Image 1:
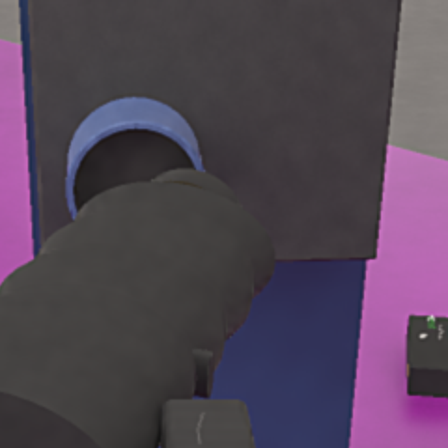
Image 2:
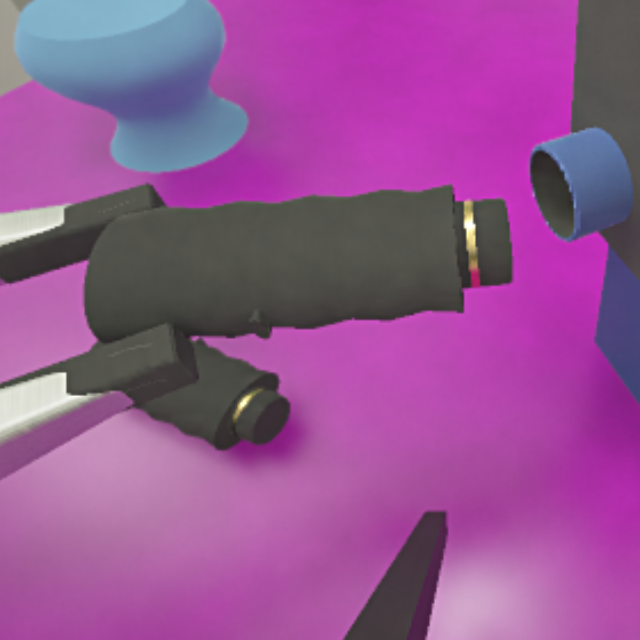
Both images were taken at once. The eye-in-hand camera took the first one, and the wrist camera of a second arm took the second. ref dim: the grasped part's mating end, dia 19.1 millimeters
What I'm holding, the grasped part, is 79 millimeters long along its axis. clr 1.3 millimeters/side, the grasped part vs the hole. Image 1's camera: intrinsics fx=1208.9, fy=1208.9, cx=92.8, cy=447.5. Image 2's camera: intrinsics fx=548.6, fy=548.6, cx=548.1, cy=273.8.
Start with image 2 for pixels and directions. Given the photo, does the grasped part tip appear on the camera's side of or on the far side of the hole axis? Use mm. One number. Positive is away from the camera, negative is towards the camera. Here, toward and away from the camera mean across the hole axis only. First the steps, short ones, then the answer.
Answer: Image 2: tip at [508, 240], hole at [551, 194]
Image 1: tip at [190, 224], hole at [136, 191]
Let g be the gap along the axis, d the offset away from image 2's camera, and s the offset downward in image 2
s ≈ 6.5 mm
In image 2 it looks 12.3 mm out along the axis: 0.93 g + 0.38 d - 0.01 s = 12.3
In image 1 it looks 8.4 mm across the axis (right is positive): -0.73 d + 0.68 s = 8.4
Solving: g = 15.5 mm, d = -5.5 mm
So: -5.5

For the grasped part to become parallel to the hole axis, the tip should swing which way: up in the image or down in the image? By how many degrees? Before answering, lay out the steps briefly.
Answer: Tip at [508, 240]
50 mm back along its center line: [271, 263]
If it were straight, that would be at [274, 328]
The difference has a component of 63.9 px up in the image
At about 5.03 px/mm, that's 63.9 / 5.03 = 12.7 mm
Its rear end leans asin(12.7 / 50) = 15° that way, so its tip points down in the image
So: up, 15°

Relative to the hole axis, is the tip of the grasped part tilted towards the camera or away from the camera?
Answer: towards
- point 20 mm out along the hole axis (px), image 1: [139, 232]
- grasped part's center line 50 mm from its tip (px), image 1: [82, 355]
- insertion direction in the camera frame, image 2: [0.88, -0.36, 0.33]
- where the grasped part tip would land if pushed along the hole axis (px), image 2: [569, 218]
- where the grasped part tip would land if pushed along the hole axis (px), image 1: [184, 192]
